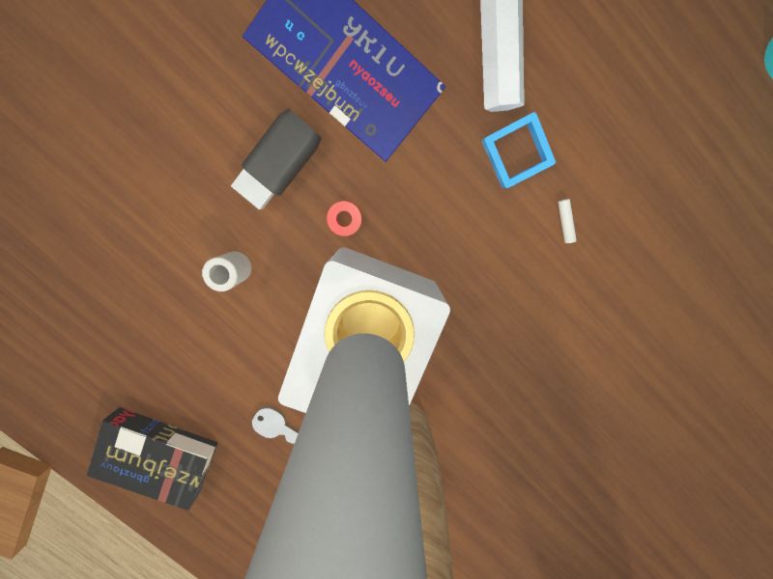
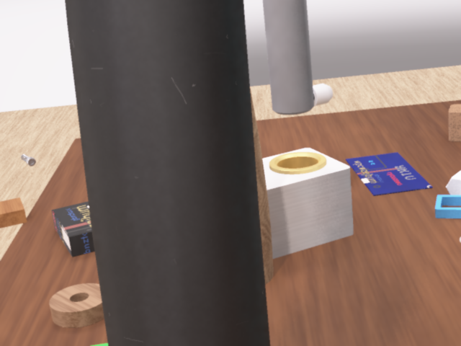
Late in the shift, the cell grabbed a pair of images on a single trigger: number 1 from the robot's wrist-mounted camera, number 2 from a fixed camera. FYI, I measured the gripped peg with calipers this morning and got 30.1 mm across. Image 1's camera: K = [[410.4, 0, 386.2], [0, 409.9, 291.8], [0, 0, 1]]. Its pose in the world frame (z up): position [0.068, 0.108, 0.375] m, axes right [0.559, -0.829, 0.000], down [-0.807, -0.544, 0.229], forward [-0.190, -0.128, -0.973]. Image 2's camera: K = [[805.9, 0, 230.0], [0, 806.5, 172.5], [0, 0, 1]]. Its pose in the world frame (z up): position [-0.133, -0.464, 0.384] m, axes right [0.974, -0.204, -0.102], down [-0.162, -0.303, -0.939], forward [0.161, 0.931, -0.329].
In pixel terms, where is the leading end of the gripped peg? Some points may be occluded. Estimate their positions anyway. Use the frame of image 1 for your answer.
(364, 369)

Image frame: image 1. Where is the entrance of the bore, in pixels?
(369, 335)

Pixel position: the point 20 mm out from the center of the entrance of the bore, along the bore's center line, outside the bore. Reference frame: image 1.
(367, 351)

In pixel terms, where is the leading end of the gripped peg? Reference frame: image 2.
(293, 109)

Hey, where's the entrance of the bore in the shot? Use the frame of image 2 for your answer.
(297, 160)

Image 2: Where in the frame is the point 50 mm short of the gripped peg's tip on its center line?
(287, 40)

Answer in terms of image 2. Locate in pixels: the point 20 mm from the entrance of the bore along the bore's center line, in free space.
(295, 134)

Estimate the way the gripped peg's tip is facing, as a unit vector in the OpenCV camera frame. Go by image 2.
[0.10, 0.94, 0.33]

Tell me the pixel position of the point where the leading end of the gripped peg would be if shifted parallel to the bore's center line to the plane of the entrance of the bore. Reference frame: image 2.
(297, 160)

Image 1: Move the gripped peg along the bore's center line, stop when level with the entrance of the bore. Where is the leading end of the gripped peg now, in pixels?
(369, 335)

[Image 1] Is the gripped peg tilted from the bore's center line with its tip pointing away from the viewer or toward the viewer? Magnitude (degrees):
0°

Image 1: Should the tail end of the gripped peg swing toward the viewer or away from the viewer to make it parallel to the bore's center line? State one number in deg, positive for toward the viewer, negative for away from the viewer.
0
